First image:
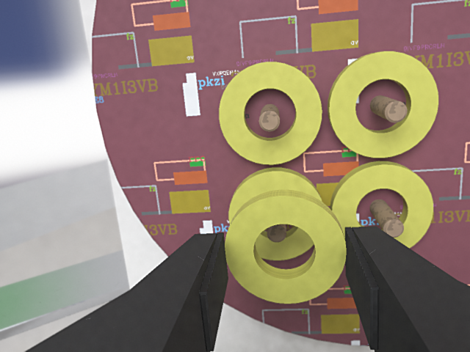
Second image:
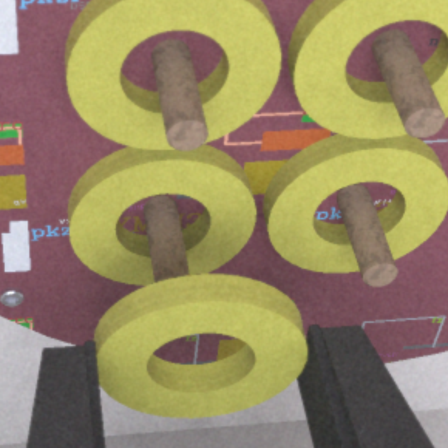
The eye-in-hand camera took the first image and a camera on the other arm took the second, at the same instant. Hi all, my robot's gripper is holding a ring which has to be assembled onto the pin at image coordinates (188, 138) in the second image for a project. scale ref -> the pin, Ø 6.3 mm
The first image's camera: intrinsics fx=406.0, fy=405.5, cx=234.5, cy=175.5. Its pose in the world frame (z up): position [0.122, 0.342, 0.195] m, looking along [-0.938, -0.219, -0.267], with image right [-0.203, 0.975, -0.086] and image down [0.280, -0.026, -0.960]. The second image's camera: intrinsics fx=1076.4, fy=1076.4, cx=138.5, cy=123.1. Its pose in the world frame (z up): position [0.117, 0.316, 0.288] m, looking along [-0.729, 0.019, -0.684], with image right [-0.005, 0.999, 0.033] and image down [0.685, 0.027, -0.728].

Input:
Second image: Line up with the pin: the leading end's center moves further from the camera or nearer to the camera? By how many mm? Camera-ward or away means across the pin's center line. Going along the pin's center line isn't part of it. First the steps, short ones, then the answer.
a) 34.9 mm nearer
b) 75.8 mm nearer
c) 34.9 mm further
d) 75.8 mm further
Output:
Leading end at (197, 335), pin at (188, 138)
Gap along the axis ≈ 10.6 mm
Pushed straight on, it lands at (188, 284)
Its miss has a component of 142.8 px further from the camera
Scale that way ≈ 4.09 px/mm
Offset = 142.8 / 4.09 = 34.9 mm
Answer: a
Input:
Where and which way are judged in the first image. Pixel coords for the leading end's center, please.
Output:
(284, 243)
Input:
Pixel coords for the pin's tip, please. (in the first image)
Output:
(269, 121)
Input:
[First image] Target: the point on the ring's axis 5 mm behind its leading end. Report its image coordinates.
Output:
(284, 251)
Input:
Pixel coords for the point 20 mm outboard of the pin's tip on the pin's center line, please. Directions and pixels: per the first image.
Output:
(268, 133)
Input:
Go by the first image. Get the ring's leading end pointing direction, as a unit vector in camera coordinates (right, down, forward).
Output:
[0.13, -0.31, 0.94]
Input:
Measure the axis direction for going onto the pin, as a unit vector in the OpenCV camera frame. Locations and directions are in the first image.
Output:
[0.09, -0.27, 0.96]
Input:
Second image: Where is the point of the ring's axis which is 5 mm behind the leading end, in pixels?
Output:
(201, 362)
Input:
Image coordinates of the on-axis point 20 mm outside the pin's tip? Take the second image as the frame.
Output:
(209, 240)
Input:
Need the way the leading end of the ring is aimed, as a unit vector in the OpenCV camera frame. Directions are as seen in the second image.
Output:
[-0.06, -0.71, 0.70]
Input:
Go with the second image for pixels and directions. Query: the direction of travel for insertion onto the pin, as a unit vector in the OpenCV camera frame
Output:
[-0.11, -0.68, 0.72]
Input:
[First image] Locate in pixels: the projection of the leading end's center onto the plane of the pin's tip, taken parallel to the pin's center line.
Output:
(283, 229)
